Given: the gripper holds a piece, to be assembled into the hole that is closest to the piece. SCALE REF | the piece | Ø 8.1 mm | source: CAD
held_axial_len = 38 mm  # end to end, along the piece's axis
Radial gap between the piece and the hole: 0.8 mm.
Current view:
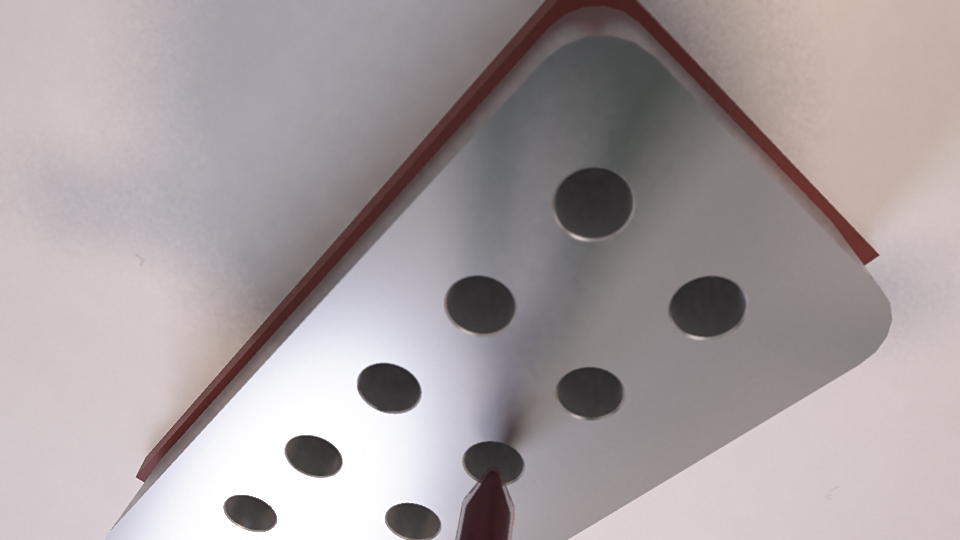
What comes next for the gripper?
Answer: It's lined up and straight, so slide it straight in.
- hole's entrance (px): (493, 464)
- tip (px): (494, 470)
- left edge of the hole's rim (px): (464, 459)
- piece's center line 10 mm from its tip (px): (486, 523)
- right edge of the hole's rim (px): (523, 468)
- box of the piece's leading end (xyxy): [487, 466, 500, 475]
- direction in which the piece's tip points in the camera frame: [0.13, -0.53, 0.84]
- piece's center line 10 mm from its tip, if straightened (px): (487, 522)
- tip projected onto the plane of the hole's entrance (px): (494, 464)
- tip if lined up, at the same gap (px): (492, 470)
